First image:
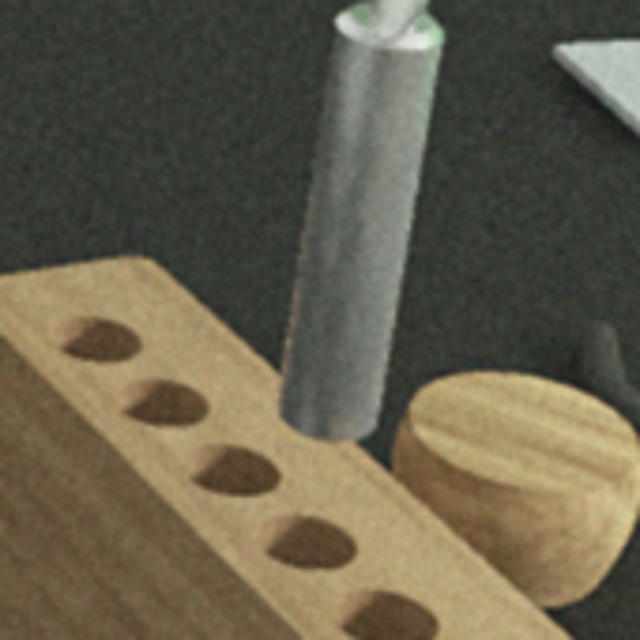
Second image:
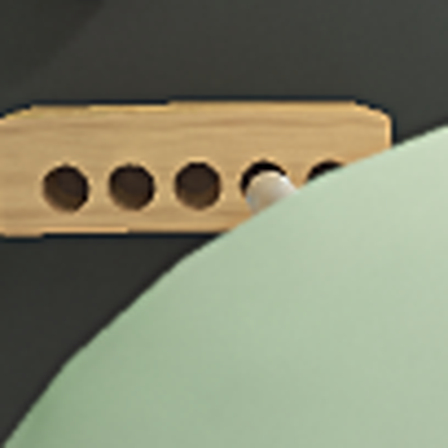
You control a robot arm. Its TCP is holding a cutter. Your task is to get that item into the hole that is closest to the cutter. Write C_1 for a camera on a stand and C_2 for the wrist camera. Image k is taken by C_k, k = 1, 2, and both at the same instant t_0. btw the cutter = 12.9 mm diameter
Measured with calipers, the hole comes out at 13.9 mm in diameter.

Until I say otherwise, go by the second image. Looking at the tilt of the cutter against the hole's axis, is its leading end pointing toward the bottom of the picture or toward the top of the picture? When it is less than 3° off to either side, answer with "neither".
neither
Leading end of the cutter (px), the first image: x=324, y=423
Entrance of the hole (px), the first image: x=305, y=542
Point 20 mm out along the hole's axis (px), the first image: x=326, y=413
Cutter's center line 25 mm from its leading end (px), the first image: x=352, y=256
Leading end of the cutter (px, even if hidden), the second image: x=269, y=195
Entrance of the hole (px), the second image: x=263, y=185
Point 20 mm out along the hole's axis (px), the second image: x=269, y=195
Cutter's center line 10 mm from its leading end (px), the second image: x=273, y=200
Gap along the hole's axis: 18.6 mm
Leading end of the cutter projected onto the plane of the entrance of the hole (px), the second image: x=264, y=185
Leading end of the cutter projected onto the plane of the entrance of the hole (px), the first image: x=305, y=542
